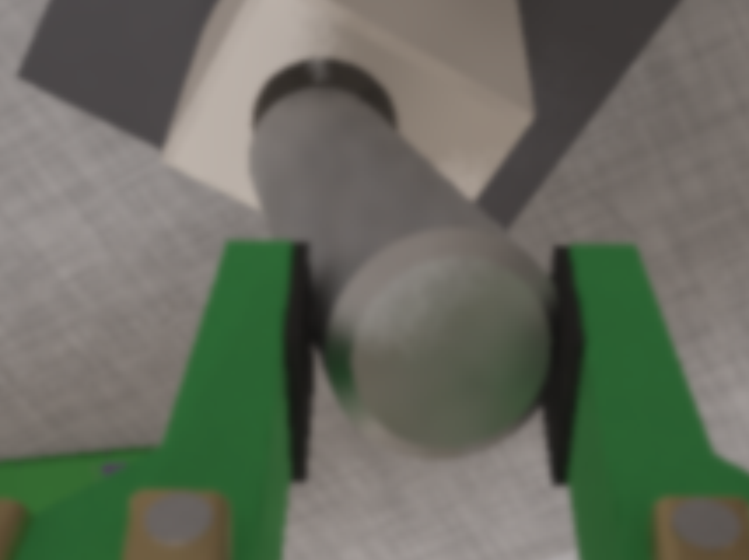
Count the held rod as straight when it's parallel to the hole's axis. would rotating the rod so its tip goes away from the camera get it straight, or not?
no
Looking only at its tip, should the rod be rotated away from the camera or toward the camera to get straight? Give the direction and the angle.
Toward the camera, 18°
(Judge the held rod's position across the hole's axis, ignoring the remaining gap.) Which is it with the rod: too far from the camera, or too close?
Too far from the camera, 3.6 mm.
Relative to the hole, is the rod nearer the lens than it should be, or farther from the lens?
Farther
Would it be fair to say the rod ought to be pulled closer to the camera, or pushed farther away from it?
pulled
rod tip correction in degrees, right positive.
9
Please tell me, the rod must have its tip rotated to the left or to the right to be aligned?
To the right.
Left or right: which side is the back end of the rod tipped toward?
Right
